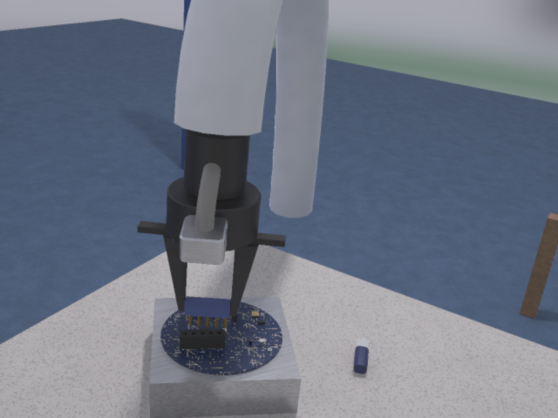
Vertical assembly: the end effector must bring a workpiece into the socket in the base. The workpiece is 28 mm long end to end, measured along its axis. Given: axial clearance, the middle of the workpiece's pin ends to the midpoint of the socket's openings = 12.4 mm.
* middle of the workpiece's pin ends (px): [207, 325]
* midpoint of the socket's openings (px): [202, 333]
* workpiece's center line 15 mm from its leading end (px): [207, 312]
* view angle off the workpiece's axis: 54°
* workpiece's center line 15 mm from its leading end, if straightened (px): [208, 312]
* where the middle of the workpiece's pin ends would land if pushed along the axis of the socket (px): [207, 336]

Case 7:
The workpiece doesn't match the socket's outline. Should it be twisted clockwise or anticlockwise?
anticlockwise

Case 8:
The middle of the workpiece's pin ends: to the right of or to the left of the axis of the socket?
right

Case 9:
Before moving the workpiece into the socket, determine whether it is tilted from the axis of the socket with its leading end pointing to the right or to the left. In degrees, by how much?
1° right

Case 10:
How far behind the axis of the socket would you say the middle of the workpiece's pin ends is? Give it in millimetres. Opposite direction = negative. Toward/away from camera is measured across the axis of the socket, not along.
-6

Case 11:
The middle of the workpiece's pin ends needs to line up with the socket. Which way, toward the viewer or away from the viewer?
away
